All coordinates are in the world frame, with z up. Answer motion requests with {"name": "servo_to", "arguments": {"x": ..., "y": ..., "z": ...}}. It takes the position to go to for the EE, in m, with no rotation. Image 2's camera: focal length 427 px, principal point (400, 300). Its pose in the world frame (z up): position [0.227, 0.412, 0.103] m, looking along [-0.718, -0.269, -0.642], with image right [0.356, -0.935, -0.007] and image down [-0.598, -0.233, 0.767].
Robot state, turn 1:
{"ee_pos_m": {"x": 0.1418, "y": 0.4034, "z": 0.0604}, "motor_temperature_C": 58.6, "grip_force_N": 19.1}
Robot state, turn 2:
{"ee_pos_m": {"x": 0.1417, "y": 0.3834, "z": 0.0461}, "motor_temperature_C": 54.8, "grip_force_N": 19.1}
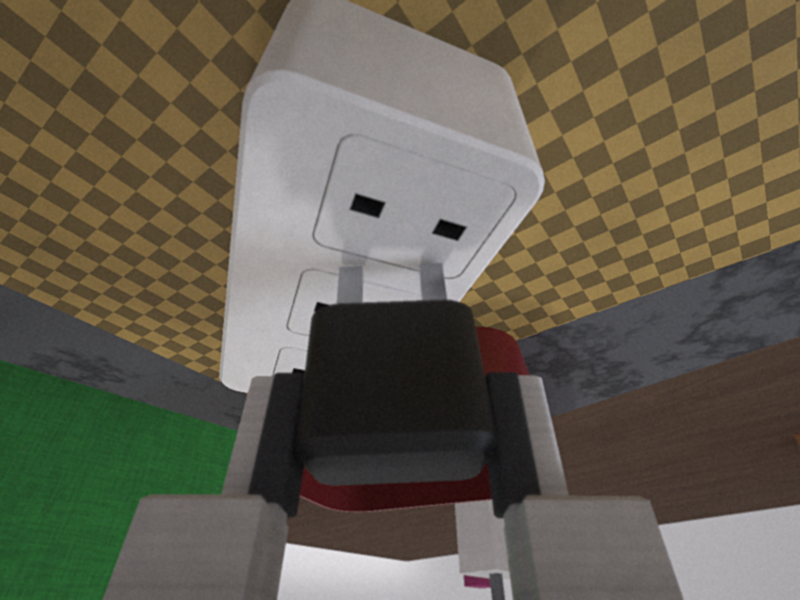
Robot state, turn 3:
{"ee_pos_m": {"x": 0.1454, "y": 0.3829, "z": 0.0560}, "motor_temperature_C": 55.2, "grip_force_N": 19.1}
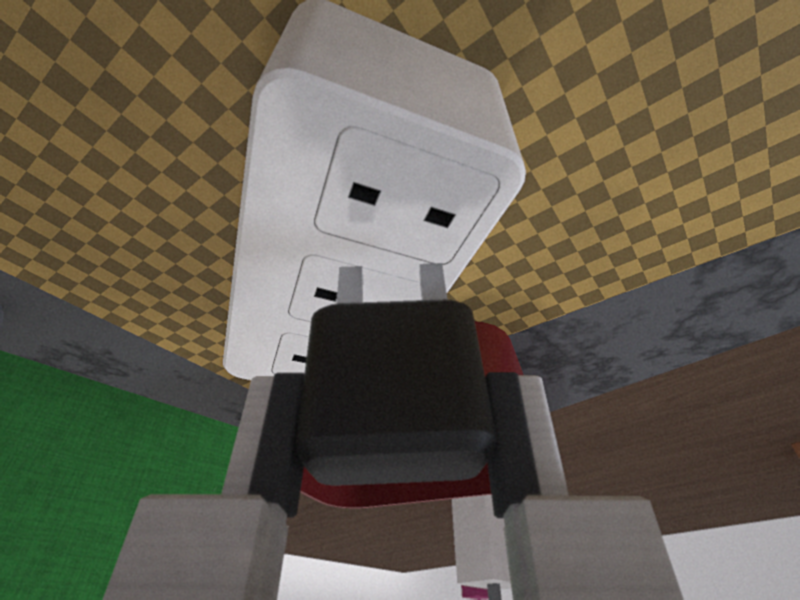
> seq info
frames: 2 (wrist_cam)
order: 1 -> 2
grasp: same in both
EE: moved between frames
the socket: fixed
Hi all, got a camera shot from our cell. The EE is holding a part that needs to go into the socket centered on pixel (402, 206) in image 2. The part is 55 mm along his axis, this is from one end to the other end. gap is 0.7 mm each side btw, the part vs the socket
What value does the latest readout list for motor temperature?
55.2 C
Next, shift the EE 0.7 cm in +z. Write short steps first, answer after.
Now at {"x": 0.1454, "y": 0.3829, "z": 0.0560}
Move by {"x": 0.0000, "y": 0.0000, "z": 0.0070}
x: 0.1454 + 0.0000 = 0.1454
y: 0.3829 + 0.0000 = 0.3829
z: 0.0560 + 0.0070 = 0.0630
=> {"name": "servo_to", "arguments": {"x": 0.1454, "y": 0.3829, "z": 0.0630}}
